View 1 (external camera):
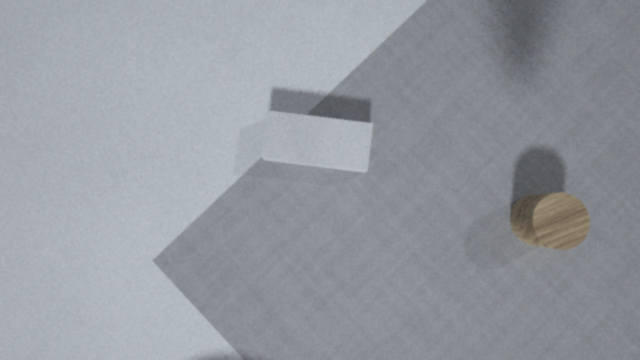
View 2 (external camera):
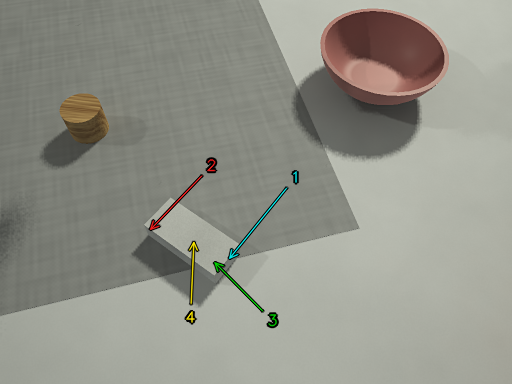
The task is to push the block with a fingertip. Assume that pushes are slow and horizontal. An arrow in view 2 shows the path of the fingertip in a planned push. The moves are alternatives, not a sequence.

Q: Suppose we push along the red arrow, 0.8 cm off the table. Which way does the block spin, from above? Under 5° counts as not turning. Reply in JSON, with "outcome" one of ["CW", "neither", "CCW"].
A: {"outcome": "CCW"}

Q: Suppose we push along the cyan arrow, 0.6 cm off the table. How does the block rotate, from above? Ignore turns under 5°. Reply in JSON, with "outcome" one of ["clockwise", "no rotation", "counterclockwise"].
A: {"outcome": "clockwise"}

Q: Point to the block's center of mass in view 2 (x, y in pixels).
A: (192, 239)
